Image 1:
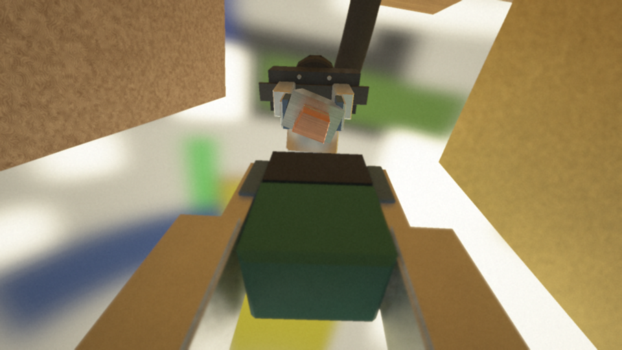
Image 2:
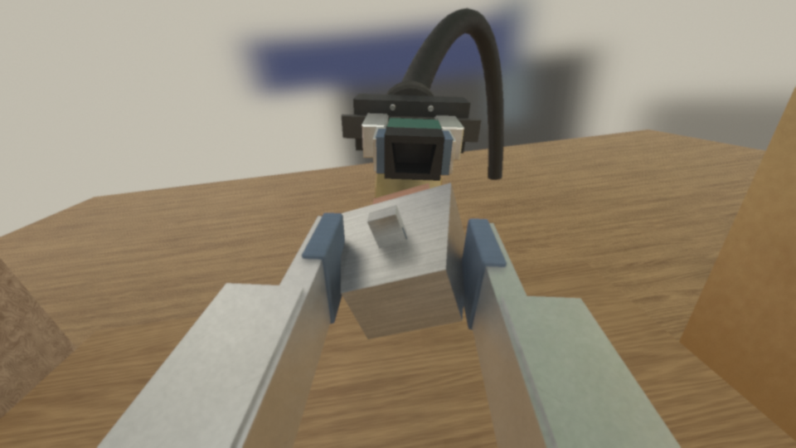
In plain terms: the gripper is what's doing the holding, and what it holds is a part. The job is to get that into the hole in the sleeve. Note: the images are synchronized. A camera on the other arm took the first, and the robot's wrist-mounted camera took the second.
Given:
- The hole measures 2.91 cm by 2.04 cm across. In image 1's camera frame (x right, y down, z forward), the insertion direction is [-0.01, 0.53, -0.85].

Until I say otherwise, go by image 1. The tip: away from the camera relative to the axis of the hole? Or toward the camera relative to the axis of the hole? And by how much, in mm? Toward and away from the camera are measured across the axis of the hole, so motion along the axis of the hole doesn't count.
away, 1 mm
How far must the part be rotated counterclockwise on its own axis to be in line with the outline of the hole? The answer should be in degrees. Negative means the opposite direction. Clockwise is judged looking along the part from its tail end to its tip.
-19.7
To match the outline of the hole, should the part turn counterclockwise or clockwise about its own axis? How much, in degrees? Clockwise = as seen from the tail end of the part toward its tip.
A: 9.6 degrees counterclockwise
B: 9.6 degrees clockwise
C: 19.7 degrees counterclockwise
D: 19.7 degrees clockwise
D
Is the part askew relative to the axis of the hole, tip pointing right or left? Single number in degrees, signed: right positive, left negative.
0.0
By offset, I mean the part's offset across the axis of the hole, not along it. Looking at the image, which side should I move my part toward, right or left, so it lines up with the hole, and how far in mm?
Right, 3 mm
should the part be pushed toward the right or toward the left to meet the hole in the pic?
toward the right
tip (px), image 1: (312, 127)
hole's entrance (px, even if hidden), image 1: (316, 181)
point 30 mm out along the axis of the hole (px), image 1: (316, 151)
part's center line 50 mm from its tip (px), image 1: (313, 107)
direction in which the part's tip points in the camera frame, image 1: [-0.01, 0.53, -0.85]
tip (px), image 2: (406, 206)
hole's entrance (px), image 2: (413, 158)
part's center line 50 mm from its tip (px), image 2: (404, 282)
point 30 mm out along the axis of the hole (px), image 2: (413, 176)
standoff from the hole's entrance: 69 mm
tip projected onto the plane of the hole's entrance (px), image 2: (408, 157)
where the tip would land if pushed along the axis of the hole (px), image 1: (309, 182)
